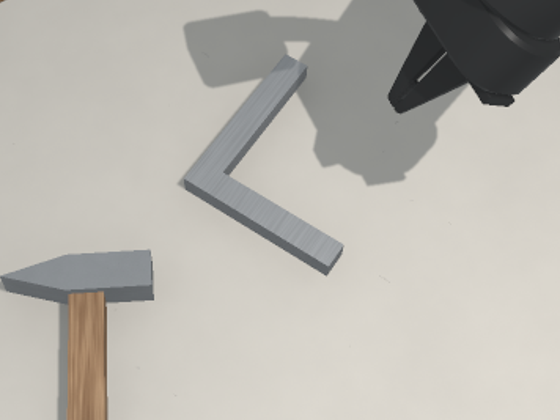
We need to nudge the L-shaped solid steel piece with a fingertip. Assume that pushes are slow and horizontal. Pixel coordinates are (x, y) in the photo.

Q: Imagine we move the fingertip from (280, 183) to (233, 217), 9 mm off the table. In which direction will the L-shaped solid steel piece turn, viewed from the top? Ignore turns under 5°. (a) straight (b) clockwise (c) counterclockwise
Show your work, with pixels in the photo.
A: In the photo, it goes mostly left.
The center of mass is at (258, 166).
The push's line passes below the center of mass.
Pushing left, below the center of mass, turns it clockwise.
Answer: b
